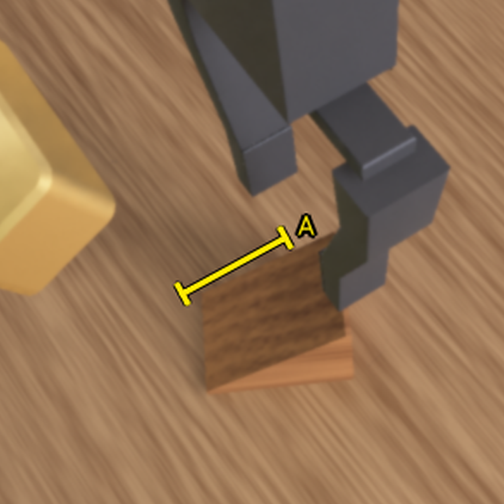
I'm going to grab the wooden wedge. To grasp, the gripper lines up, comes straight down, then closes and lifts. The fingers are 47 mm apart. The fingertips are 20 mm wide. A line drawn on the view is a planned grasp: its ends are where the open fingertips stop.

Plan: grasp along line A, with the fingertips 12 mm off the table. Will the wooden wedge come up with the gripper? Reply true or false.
false
